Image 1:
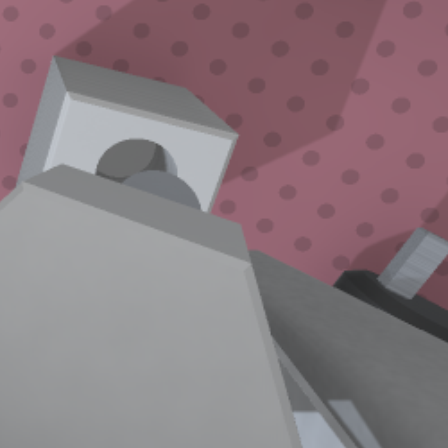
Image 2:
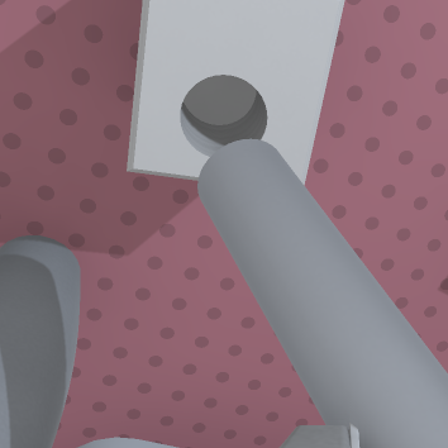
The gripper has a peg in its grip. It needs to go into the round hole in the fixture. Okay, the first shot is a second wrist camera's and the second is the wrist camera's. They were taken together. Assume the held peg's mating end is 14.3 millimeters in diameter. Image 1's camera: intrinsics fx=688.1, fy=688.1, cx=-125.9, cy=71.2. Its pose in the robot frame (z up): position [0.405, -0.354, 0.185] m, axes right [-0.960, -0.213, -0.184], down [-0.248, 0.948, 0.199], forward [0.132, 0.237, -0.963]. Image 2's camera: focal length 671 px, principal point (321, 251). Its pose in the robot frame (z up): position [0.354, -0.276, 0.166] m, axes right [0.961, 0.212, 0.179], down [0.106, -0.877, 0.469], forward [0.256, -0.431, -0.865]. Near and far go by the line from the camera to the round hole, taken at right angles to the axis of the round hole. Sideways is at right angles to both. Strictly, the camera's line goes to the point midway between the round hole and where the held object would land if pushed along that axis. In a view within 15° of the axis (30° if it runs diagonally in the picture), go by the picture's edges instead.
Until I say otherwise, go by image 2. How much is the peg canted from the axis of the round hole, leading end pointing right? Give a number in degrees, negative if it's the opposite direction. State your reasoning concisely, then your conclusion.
Leading end at (237, 172)
50 mm back along its center line: (397, 417)
If it were straight, that would be at (275, 368)
The difference has a component of 118.5 px right
At about 9.89 px/mm, that's 118.5 / 9.89 = 12.0 mm
Its tail end leans asin(12.0 / 50) = 14° that way, so its leading end points left
Answer: -14
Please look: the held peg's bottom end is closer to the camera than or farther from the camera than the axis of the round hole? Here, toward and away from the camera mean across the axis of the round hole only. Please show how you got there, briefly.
Image 2: leading end at (237, 172), round hole at (224, 118)
Image 1: leading end at (156, 210), round hole at (136, 176)
Let g be the gap along the axis, d the offset away from image 2's camera, and s the offset to the right in image 2
s ≈ 0.5 mm
In image 2 it looks 8.6 mm out along the axis: 0.29 g + 0.96 d - 0.01 s = 8.6
In image 1 it looks 6.6 mm out along the axis: 0.37 g - 0.85 d - 0.36 s = 6.6
Solving: g = 23.0 mm, d = 2.0 mm
Answer: Farther
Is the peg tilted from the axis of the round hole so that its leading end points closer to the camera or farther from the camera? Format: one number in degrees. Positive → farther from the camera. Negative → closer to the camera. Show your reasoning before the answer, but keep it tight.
Leading end at (237, 172)
50 mm back along its center line: (397, 417)
If it were straight, that would be at (275, 368)
The difference has a component of 92.7 px farther from the camera
At about 7.6 px/mm, that's 92.7 / 7.6 = 12.2 mm
Its tail end leans asin(12.2 / 50) = 14° that way, so its leading end points closer to the camera
Answer: -14
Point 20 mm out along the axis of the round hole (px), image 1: (156, 215)
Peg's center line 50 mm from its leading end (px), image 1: (125, 279)
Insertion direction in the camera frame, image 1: [0.18, -0.20, 0.96]
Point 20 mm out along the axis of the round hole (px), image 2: (231, 155)
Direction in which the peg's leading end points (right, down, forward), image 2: [-0.43, -0.61, 0.67]
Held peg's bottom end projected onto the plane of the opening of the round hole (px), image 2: (228, 128)
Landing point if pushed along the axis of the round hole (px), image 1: (133, 167)
